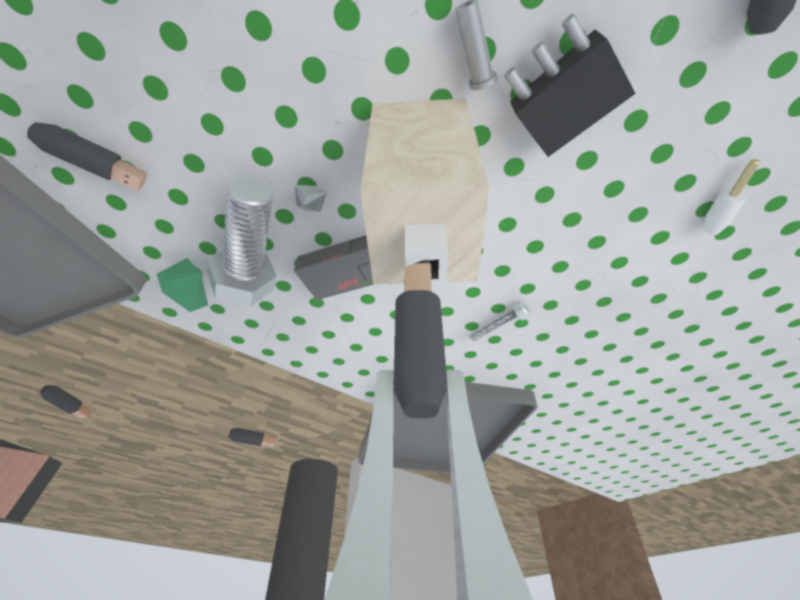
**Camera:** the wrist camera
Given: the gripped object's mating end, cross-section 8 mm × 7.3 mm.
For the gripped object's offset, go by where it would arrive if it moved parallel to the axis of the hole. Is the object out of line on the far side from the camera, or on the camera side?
On the camera side, 5.3 mm.
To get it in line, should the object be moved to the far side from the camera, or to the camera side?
To the far side from the camera, 5.3 mm.
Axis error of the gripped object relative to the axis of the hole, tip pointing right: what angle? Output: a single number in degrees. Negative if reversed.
0
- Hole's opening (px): (426, 269)
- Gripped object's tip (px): (416, 273)
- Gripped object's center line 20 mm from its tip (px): (418, 326)
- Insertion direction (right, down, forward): [0.01, -0.73, 0.69]
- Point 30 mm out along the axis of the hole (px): (430, 348)
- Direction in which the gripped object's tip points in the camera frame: [0.01, -0.73, 0.69]
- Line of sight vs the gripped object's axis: 43 deg
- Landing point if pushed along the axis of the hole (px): (416, 257)
